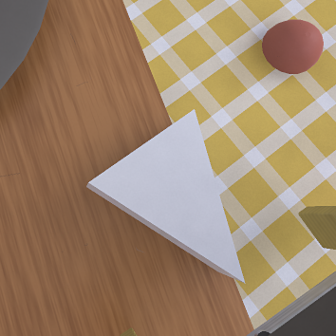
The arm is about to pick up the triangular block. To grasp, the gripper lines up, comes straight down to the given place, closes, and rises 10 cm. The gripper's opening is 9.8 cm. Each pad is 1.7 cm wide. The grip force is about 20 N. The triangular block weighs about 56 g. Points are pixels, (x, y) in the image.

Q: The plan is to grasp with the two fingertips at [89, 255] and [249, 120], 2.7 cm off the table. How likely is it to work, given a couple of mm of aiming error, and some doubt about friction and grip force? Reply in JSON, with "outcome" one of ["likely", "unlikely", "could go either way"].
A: {"outcome": "could go either way"}
